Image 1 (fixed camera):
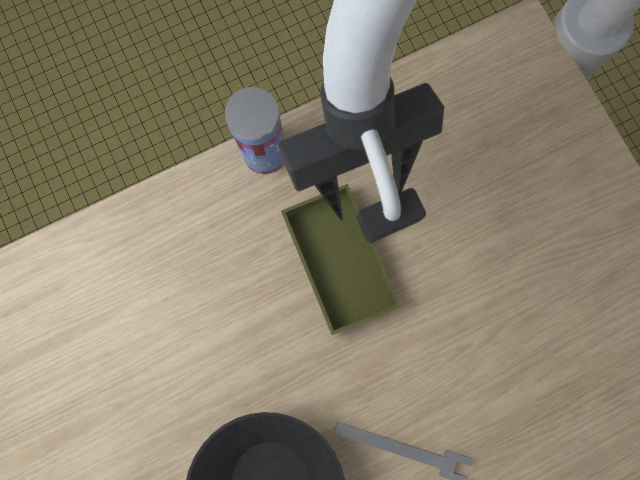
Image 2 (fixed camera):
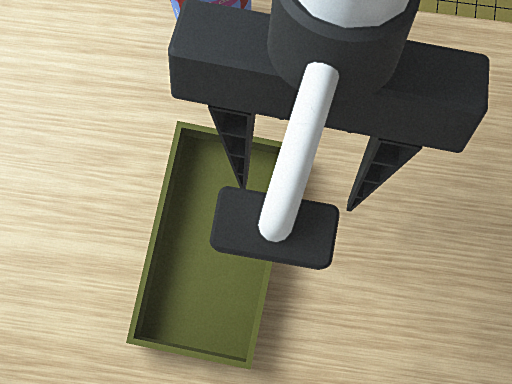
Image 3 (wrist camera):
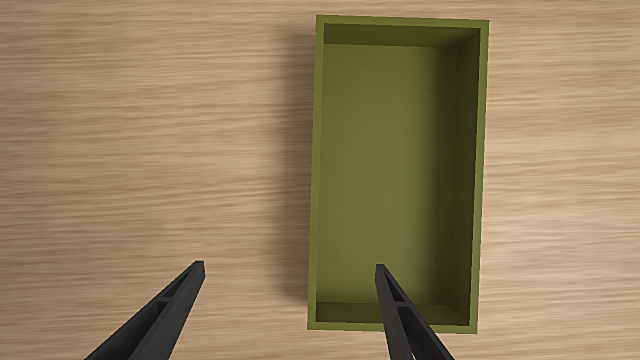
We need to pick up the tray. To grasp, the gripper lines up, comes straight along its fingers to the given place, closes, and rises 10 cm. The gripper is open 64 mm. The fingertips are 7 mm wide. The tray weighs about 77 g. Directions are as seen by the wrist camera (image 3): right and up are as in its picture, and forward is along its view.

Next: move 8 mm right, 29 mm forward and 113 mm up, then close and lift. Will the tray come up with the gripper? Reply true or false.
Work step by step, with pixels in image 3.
Open fingertips: (243, 7) and (381, 10)
Their height above the table: 35 mm
Way in: clear.
Between the pads: nothing. They close 6 mm short of it.
Answer: false
